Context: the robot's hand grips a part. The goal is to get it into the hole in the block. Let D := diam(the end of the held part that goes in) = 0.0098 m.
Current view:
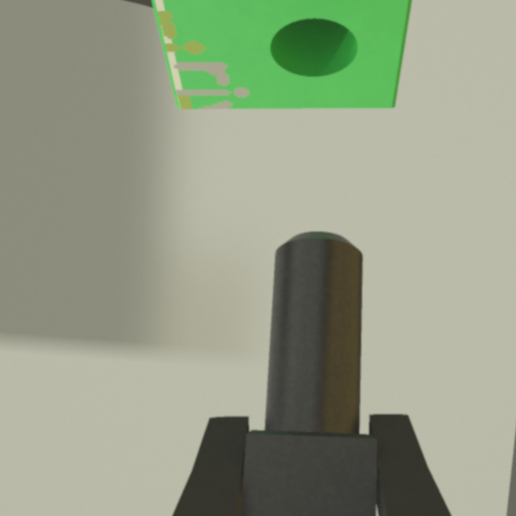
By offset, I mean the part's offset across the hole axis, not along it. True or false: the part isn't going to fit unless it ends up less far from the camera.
True
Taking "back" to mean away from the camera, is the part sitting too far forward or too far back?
too far back
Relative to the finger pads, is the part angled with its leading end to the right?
yes
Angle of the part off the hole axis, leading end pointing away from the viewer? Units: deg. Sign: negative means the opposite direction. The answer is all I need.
-3
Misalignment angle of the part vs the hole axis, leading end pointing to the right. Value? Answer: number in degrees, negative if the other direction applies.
+3
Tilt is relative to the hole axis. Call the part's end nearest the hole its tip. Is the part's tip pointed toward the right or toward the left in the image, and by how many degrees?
Toward the right, 3°
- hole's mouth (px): (314,48)
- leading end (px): (319,244)
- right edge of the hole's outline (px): (357,48)
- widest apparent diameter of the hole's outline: 87 px
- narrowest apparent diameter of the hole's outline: 58 px
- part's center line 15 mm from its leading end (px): (314,373)
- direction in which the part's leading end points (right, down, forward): [0.03, -0.93, 0.36]
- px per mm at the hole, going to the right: 8.6
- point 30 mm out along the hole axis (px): (318,285)
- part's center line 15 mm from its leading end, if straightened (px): (322,371)
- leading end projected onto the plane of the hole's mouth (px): (316,84)
